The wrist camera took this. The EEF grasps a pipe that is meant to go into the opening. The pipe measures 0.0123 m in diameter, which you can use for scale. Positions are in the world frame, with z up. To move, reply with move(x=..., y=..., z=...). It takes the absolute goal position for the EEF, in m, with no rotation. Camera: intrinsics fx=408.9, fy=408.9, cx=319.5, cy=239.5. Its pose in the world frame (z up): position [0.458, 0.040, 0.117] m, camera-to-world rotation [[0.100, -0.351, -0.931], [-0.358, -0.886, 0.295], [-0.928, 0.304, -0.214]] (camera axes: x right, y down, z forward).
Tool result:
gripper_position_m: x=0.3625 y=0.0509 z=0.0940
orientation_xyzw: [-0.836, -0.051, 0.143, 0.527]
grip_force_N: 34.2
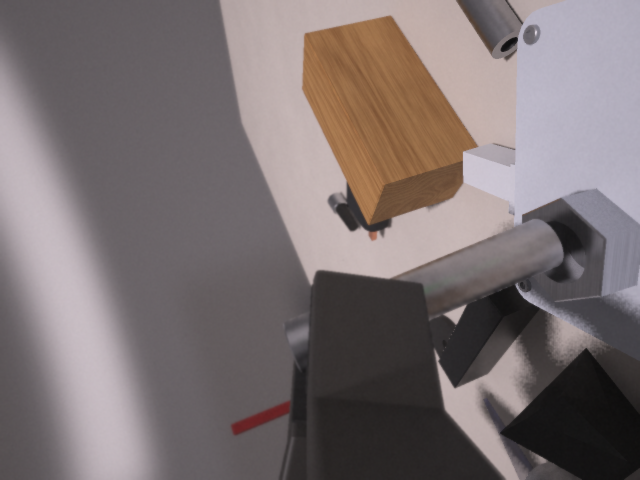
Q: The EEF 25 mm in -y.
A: move(x=0.3625, y=0.0259, z=0.0940)
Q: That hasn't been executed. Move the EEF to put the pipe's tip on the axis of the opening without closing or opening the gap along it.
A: move(x=0.3608, y=0.0481, z=0.0943)
